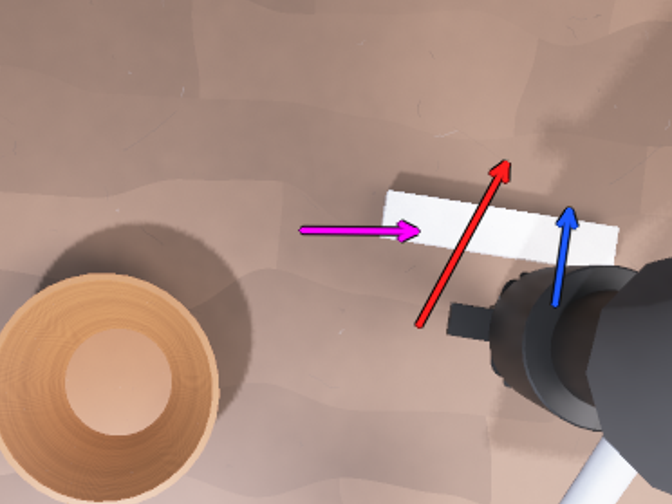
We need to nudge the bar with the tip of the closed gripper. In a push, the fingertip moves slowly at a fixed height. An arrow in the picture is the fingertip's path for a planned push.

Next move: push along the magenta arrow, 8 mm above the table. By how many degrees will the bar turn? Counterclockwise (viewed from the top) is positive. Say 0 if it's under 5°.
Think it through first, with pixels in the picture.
The push goes from (302, 230) to (415, 231).
In the picture, it goes mostly right.
The center of mass is at (497, 232).
The push's line passes through the center of mass.
Pushing right, through the center of mass, slides it with almost no turn.
Answer: 0
